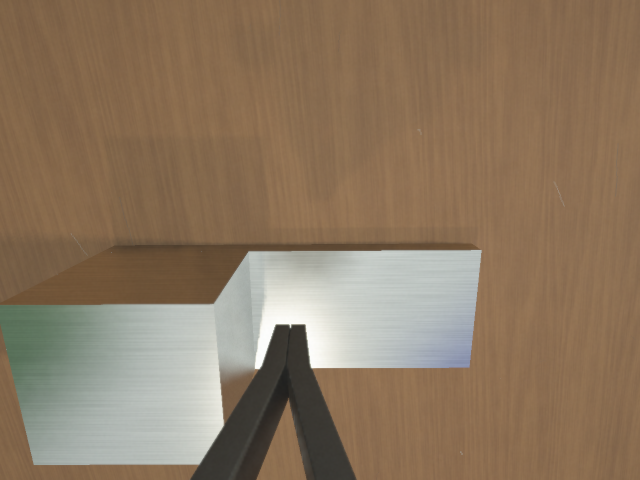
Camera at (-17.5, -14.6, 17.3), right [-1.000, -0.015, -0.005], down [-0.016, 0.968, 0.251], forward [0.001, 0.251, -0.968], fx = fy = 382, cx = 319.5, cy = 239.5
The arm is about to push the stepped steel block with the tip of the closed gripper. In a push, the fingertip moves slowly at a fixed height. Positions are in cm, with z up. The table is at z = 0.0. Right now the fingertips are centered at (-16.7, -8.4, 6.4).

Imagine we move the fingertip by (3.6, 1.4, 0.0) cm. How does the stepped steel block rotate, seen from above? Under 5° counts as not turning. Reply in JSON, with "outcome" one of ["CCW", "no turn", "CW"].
{"outcome": "no turn"}

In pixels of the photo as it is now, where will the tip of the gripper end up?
(182, 379)

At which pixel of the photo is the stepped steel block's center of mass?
(209, 329)

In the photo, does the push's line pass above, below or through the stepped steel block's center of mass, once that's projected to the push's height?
Through it

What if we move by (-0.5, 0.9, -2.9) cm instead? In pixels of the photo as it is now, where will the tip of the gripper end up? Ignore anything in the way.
(309, 326)

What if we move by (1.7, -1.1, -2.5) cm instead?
(251, 282)

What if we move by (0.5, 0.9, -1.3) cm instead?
(280, 346)

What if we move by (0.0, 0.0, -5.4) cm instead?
(300, 281)

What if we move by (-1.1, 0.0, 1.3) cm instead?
(326, 366)

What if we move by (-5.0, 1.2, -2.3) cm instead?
(427, 340)
